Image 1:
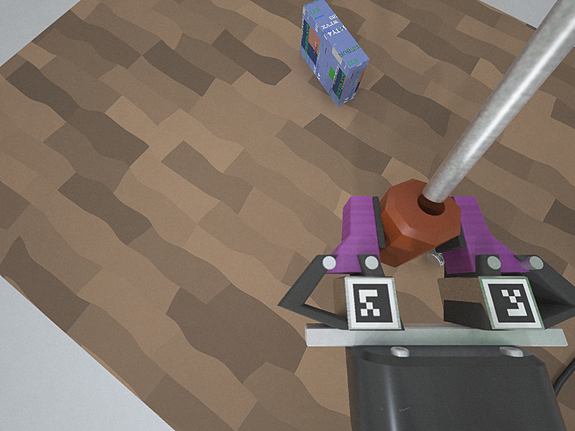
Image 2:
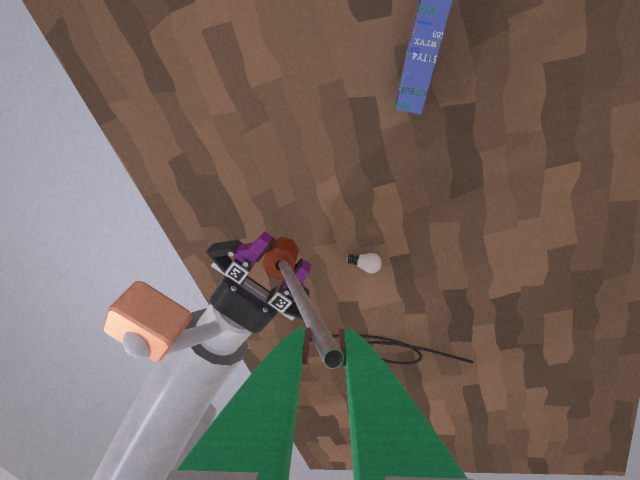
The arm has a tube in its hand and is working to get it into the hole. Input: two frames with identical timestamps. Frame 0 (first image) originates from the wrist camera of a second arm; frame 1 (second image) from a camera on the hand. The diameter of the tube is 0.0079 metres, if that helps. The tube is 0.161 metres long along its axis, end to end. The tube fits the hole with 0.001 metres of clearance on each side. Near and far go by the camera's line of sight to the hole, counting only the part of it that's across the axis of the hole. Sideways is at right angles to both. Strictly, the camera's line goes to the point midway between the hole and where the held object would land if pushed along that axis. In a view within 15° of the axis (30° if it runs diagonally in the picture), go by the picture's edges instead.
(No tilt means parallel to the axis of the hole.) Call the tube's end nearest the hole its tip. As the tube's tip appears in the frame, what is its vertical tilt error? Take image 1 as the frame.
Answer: Tip tilted down

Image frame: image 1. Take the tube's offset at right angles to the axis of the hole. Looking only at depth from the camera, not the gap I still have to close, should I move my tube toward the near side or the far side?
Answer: Toward the near side.

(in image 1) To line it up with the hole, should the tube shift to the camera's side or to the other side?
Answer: the camera's side

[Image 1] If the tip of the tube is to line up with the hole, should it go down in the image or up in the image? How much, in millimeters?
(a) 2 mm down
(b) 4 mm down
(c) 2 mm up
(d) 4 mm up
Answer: a

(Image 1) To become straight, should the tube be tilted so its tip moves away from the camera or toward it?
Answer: It should be tilted so its tip moves away from the camera.
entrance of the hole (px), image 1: (431, 204)
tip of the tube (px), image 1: (433, 195)
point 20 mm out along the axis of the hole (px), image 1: (472, 168)
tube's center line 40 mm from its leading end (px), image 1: (532, 67)
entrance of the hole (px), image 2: (281, 265)
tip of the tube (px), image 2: (283, 264)
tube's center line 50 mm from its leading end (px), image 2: (291, 280)
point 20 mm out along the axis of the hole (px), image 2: (277, 275)
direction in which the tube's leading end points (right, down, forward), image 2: [-0.23, -0.16, 0.96]
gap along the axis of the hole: 2 mm
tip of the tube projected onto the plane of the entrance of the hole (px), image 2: (283, 263)
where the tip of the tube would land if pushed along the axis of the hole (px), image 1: (430, 197)
